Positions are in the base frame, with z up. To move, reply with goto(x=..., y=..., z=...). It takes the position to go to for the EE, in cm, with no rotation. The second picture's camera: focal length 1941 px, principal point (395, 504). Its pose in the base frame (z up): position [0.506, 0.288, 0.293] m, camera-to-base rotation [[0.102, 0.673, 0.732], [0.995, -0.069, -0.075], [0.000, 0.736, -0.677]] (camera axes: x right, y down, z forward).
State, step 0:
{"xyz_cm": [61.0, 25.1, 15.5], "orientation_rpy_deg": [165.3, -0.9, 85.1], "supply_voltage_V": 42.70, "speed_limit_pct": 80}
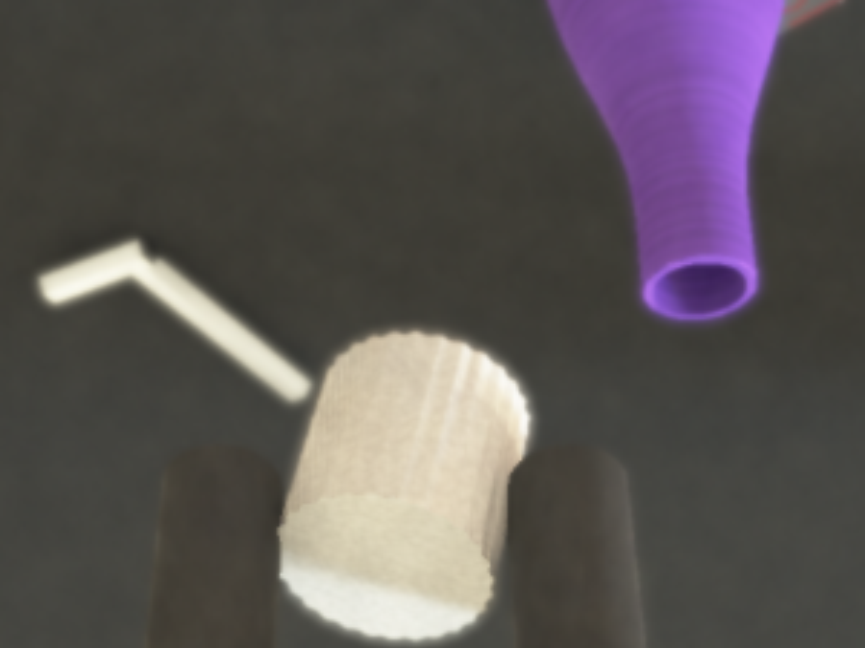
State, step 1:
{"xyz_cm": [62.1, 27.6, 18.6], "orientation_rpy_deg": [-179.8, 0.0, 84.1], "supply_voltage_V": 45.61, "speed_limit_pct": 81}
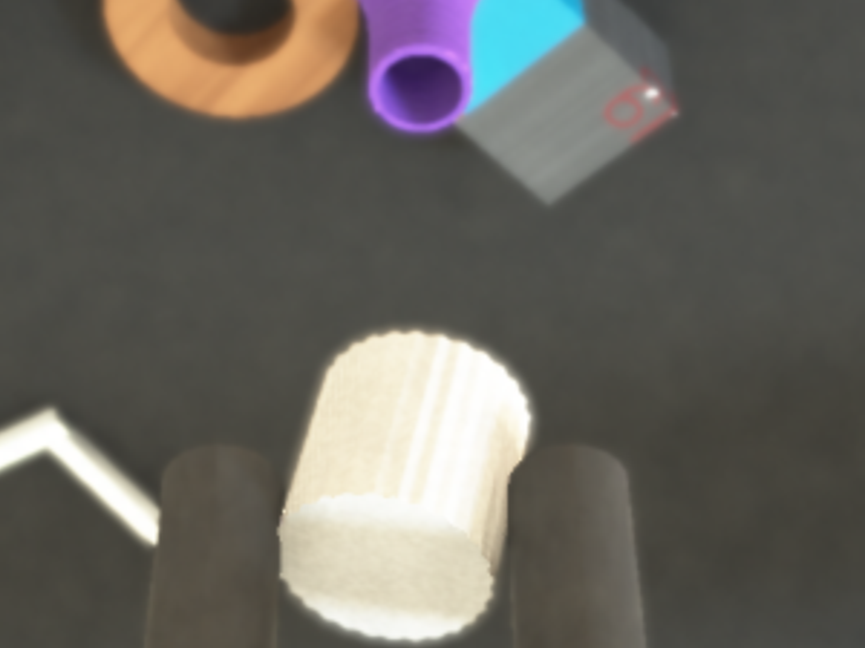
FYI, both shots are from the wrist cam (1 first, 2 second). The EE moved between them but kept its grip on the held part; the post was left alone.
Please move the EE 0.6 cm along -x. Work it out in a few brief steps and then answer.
Now at [62.1, 27.6, 18.6]
Move by [-0.6, 0.0, 0.0]
x: 62.1 - 0.6 = 61.5
y: 27.6 + 0.0 = 27.6
z: 18.6 + 0.0 = 18.6
So: goto(x=61.5, y=27.6, z=18.6)
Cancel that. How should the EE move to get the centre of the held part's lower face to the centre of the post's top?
goto(x=62.1, y=27.6, z=14.1)
